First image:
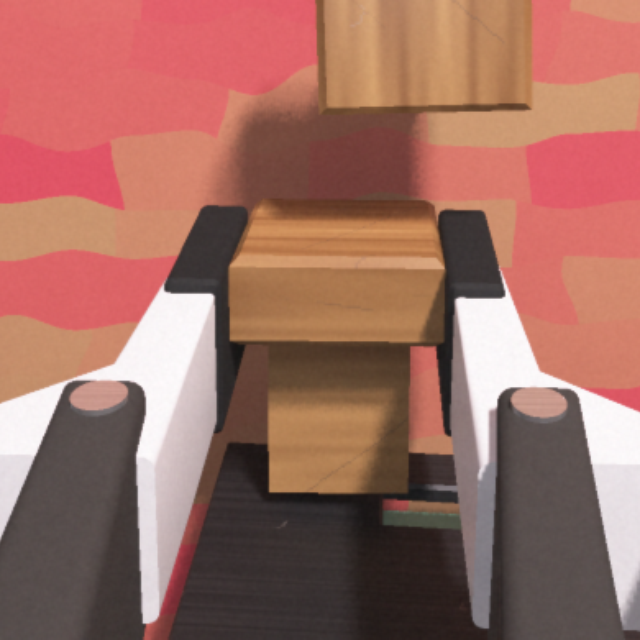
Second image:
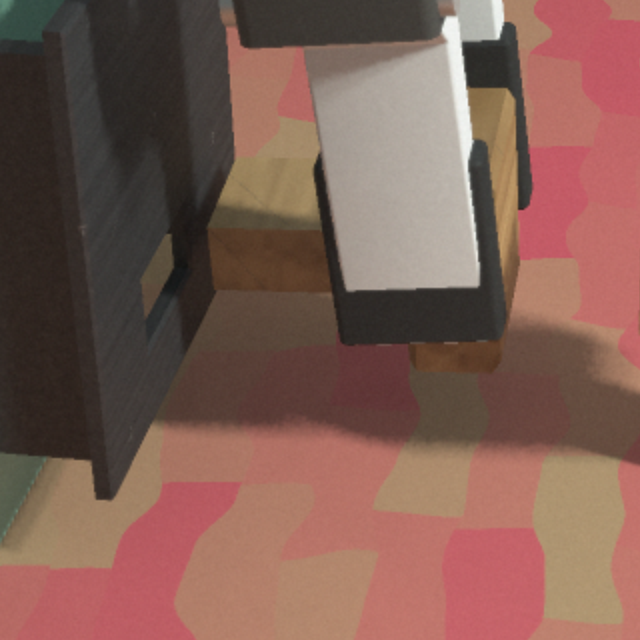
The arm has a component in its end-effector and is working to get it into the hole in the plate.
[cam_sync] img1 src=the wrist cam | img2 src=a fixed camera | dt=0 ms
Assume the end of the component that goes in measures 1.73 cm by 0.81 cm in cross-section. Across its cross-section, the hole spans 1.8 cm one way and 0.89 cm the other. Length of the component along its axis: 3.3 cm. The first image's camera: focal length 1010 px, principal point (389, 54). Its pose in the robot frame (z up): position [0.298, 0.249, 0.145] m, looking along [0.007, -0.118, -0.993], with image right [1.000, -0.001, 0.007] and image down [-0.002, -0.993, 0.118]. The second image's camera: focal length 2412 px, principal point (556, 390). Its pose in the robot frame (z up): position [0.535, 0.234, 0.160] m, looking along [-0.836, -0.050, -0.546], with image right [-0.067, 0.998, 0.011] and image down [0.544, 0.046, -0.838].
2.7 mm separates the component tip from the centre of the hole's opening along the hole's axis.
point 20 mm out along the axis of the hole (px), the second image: (344, 288)
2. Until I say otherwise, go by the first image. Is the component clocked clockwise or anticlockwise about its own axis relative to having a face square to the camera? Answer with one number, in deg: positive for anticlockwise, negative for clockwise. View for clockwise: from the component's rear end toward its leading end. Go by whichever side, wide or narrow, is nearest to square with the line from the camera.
-2
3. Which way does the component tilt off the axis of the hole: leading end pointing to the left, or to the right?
right
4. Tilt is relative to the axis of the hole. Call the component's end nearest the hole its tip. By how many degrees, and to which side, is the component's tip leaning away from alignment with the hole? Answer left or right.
3 degrees, right
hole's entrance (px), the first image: (453, 506)
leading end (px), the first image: (339, 474)
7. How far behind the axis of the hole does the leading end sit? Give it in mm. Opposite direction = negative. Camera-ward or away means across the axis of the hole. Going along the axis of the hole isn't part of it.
0.5
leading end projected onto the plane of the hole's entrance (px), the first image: (338, 494)
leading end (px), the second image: (225, 222)
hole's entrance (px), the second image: (168, 274)
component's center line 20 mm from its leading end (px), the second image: (395, 226)
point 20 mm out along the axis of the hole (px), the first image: (465, 356)
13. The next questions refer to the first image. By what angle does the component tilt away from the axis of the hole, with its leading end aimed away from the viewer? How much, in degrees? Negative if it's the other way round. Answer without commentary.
2
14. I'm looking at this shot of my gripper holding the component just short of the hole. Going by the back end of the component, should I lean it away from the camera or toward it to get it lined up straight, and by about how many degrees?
Away from the camera, 2°
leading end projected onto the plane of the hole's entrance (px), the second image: (202, 220)
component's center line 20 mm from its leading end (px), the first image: (340, 326)
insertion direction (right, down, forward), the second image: [-0.99, -0.08, 0.10]
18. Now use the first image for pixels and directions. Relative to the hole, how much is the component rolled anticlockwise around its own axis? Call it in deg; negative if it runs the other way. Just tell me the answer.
0
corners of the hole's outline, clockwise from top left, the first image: (383, 483), (519, 491), (528, 530), (383, 522)
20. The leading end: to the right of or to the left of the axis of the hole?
left
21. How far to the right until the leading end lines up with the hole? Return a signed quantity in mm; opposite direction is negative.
14.8
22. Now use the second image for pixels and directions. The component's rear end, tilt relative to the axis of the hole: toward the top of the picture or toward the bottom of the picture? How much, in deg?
3° up
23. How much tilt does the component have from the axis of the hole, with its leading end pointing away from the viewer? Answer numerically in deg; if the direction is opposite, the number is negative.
-2
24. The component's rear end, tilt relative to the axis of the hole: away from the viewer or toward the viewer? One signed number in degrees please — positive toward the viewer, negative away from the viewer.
-2
